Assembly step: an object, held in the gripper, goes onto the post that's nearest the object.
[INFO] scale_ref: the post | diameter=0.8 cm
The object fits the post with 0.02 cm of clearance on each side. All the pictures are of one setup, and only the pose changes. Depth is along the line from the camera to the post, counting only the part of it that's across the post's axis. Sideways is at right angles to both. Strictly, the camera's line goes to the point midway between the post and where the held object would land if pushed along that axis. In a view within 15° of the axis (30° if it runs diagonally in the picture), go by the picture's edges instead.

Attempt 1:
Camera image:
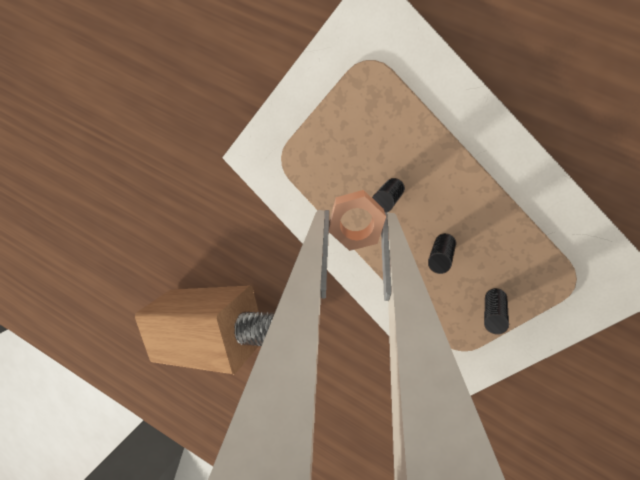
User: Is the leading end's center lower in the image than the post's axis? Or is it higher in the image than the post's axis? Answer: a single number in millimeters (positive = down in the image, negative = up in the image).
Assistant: -5

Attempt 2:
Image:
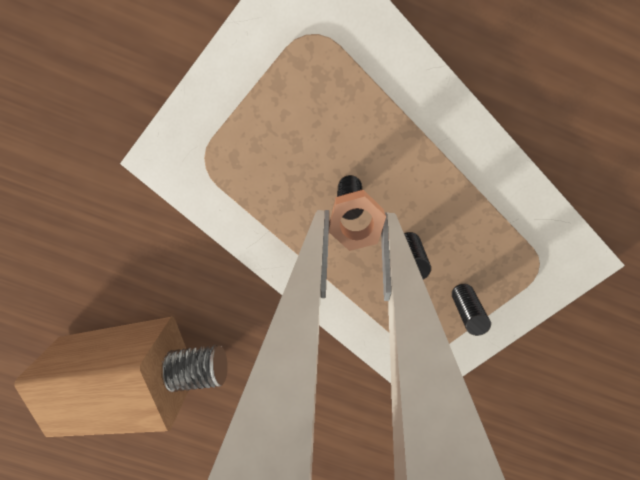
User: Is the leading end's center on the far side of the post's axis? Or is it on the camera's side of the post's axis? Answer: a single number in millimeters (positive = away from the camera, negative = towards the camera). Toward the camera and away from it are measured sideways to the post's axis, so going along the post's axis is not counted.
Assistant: 0
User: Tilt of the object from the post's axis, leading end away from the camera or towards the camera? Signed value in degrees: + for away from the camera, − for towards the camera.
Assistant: 3

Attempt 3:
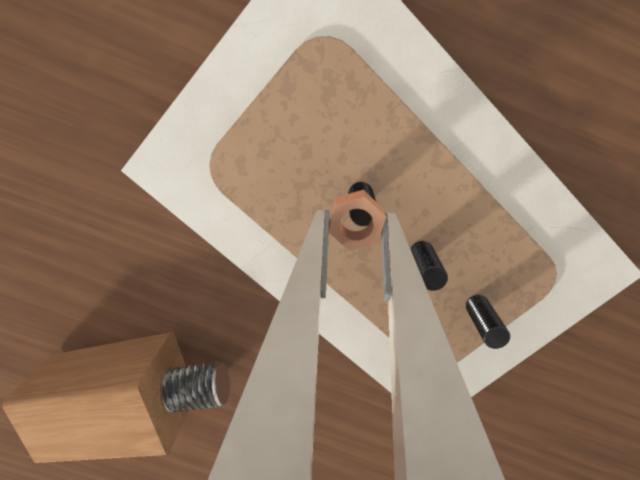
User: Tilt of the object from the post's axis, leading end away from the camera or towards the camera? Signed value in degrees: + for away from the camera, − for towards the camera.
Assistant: 0

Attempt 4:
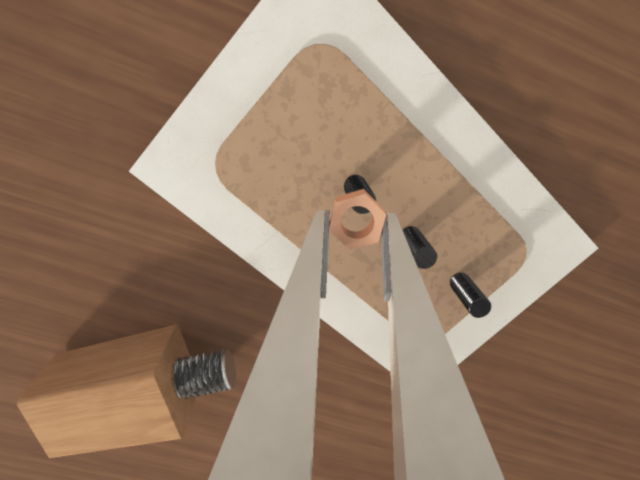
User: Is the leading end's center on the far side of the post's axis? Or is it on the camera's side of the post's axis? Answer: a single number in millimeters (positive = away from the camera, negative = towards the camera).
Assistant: -3
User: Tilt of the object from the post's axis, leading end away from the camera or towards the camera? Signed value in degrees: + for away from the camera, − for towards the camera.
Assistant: 6

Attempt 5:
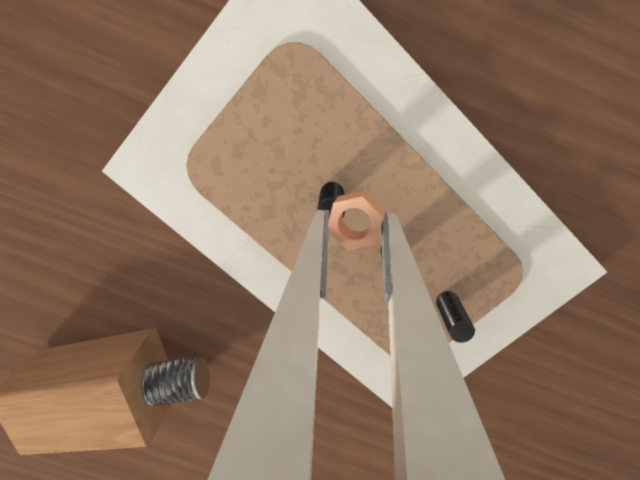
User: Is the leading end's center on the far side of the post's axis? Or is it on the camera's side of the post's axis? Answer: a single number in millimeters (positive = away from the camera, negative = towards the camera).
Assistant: 0
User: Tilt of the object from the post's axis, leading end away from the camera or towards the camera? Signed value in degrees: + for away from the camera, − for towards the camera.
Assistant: 1

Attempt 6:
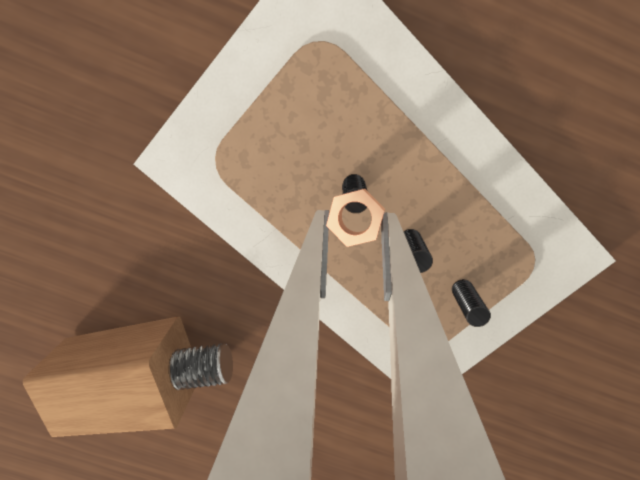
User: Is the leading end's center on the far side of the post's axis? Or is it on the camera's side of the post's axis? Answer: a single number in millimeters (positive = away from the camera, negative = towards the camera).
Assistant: 0
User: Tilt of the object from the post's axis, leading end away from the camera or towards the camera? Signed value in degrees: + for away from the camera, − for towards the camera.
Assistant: 14

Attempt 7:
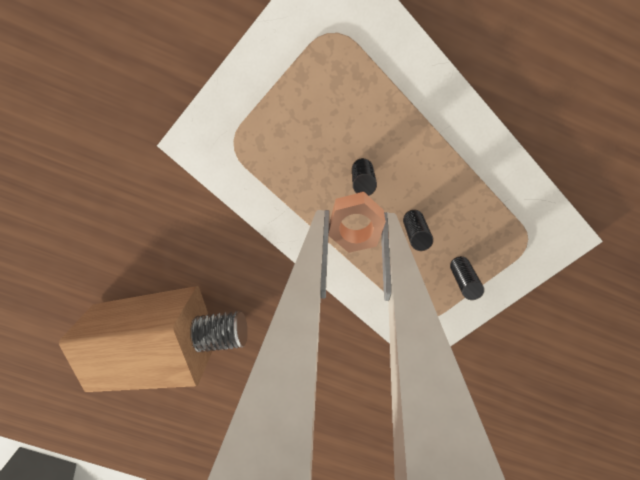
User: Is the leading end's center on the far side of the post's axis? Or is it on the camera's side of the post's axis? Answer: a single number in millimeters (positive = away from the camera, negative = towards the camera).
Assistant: -1
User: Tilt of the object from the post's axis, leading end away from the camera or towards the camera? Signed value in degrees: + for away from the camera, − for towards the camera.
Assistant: -6
